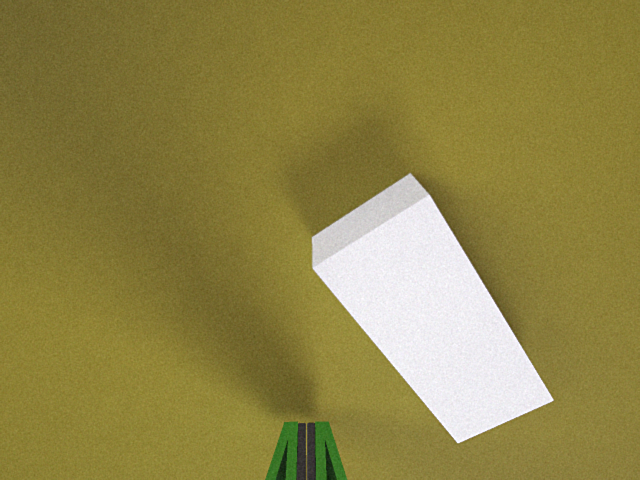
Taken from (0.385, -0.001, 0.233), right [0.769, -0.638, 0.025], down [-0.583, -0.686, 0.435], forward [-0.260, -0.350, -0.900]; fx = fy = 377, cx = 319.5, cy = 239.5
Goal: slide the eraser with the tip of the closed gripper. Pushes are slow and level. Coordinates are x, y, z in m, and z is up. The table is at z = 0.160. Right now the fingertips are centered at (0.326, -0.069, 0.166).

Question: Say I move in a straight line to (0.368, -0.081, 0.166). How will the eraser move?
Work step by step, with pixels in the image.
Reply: The push goes from (306, 436) to (470, 386).
In the image, it goes mostly right.
The center of mass is at (436, 321).
The push's line passes below the center of mass.
Pushing right, below the center of mass, turns it counterclockwise.
Answer: It slides, and turns counterclockwise by about 25° (seen from above).

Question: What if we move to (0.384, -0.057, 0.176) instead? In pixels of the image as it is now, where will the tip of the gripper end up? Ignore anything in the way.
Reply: (500, 316)

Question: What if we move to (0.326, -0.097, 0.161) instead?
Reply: (368, 468)

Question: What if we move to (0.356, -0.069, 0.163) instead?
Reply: (398, 372)
